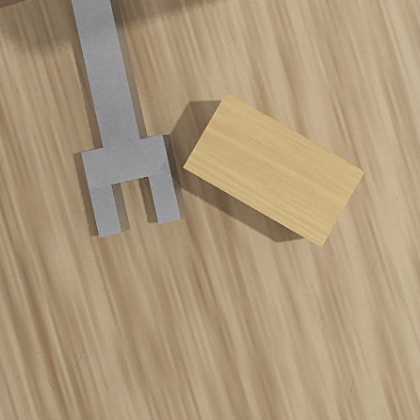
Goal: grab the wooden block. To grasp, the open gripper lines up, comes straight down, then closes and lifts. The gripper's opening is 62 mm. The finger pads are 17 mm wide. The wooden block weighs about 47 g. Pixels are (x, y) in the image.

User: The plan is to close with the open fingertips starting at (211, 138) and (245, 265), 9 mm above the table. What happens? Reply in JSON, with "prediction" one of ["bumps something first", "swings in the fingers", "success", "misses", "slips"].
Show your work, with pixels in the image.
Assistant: Way in: a finger hits the wooden block at (201, 136).
Answer: {"prediction": "bumps something first"}
